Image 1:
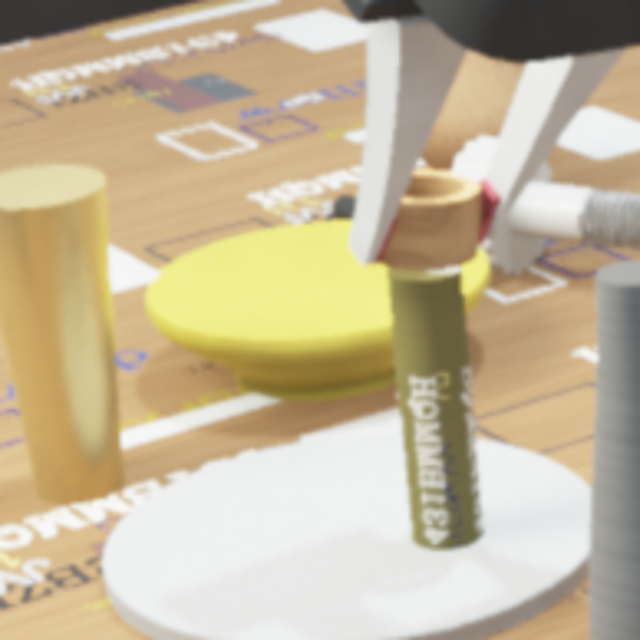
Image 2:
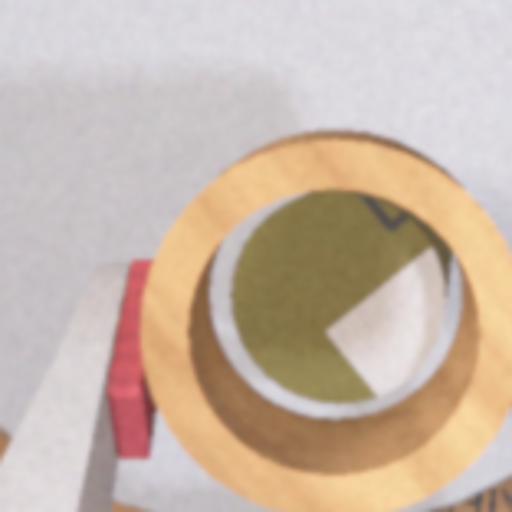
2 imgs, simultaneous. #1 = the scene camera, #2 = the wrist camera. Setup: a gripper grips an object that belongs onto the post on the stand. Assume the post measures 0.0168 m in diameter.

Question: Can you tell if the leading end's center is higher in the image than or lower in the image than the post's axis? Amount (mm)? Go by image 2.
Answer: 0.6 mm higher
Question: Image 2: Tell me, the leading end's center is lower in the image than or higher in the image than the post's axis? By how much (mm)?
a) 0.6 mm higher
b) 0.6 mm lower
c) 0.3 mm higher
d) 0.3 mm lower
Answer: a
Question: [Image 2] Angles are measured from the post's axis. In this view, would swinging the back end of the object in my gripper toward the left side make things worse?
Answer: No
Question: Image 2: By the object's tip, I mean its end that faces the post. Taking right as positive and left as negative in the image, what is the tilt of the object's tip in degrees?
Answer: -5°
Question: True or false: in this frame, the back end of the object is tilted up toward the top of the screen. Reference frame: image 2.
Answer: False
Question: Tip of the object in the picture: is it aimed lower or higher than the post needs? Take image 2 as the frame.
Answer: higher
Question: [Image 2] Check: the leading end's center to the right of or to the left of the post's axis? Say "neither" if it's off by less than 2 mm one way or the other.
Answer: neither
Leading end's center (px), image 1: (421, 253)
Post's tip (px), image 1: (423, 267)
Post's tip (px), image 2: (337, 298)
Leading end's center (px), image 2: (335, 295)
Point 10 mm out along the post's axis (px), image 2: (323, 317)
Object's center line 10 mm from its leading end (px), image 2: (334, 320)
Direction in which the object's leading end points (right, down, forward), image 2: [0.00, -0.11, 0.99]
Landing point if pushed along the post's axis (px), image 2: (339, 290)
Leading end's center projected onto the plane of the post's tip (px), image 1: (423, 267)
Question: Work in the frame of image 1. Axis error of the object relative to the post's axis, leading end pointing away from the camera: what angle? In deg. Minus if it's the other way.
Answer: -1
